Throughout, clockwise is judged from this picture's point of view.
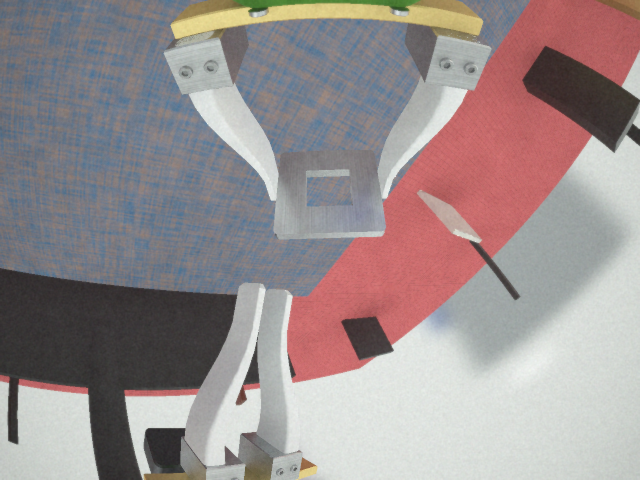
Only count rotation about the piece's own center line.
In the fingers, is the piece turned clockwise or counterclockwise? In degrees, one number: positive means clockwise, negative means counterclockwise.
0.0
